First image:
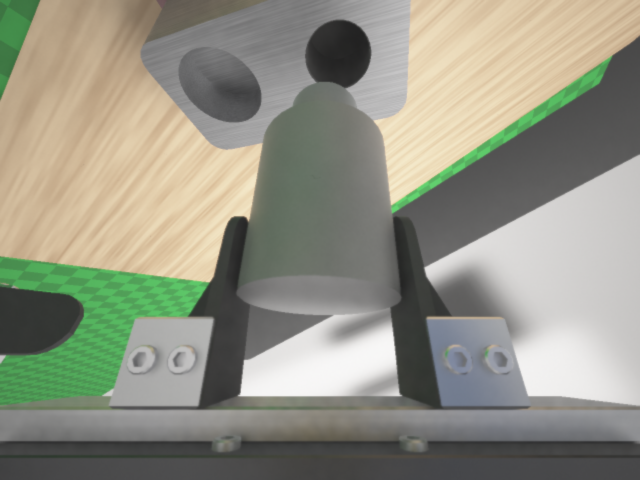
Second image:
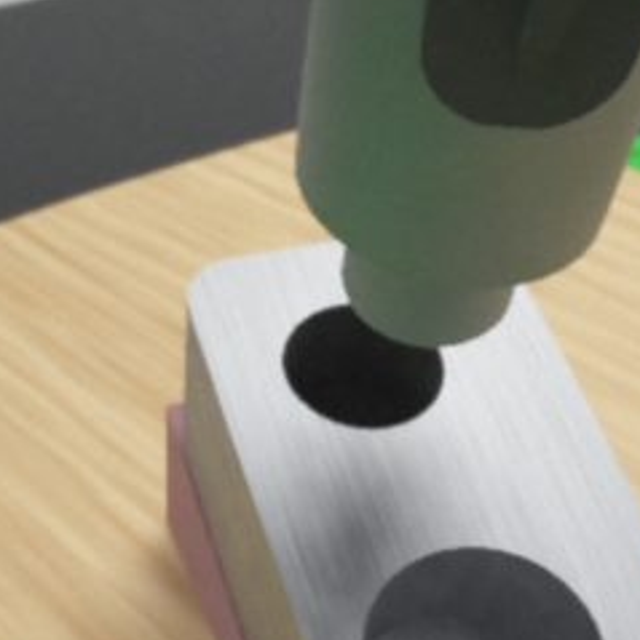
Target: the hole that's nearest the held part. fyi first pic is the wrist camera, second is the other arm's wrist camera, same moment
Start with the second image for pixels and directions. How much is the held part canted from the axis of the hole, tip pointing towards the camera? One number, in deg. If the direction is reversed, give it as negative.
-1
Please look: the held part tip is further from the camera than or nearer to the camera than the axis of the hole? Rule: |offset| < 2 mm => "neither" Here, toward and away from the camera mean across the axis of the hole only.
nearer
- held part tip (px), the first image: (324, 112)
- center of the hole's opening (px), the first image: (337, 58)
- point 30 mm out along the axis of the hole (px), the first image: (338, 104)
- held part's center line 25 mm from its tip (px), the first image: (323, 157)
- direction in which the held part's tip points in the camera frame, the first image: [0.03, -0.90, 0.44]
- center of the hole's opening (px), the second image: (364, 363)
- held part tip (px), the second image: (425, 284)
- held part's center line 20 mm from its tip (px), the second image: (447, 194)
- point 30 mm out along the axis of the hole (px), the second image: (390, 245)
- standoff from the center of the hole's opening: 27.1 mm
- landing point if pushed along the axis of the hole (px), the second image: (398, 389)
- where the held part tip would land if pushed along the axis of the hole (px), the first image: (325, 71)
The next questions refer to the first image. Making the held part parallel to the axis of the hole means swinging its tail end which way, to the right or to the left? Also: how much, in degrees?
0°
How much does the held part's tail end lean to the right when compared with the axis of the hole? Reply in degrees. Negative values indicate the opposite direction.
0
